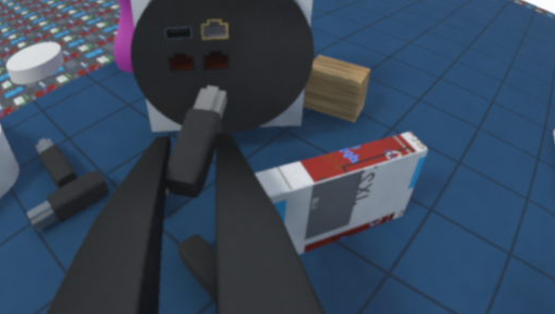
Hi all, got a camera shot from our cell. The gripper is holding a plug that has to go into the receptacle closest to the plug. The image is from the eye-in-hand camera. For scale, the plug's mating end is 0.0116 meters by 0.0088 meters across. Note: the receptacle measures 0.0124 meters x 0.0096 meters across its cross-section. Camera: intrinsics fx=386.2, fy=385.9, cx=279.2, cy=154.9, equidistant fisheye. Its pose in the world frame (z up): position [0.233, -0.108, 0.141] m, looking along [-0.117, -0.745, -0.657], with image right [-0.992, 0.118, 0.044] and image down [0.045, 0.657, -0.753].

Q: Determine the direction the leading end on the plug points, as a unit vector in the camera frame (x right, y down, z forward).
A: [0.15, -0.81, 0.57]

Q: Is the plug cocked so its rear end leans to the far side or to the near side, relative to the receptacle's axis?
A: Far side

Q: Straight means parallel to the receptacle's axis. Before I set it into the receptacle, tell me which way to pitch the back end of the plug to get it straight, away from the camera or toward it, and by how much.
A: Toward the camera by 15.6°

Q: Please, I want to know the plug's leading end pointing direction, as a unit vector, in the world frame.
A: [-0.26, -0.94, 0.24]

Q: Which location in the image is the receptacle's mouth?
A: (216, 62)

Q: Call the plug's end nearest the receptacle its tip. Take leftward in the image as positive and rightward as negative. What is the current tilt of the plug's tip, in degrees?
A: -13.6°

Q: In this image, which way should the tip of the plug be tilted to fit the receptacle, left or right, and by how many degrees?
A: Left, 13.6 degrees

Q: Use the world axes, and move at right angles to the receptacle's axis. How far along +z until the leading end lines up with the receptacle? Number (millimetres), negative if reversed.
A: -3

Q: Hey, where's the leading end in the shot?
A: (214, 94)

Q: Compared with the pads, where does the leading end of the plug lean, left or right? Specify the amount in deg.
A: Right, 14.8 degrees

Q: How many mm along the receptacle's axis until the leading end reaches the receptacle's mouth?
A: 38 mm

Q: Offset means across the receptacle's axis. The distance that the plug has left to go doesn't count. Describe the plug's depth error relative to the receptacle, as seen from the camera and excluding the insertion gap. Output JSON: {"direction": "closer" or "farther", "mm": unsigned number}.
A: {"direction": "closer", "mm": 3}

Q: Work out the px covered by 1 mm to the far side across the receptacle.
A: 1.6

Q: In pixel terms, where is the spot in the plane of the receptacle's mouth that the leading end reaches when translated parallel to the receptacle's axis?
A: (215, 57)

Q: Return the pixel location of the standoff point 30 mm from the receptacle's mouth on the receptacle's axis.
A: (214, 90)

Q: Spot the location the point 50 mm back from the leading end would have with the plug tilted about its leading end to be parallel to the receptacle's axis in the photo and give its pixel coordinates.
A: (212, 169)

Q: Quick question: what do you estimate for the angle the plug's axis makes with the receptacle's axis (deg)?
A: 20.5 degrees
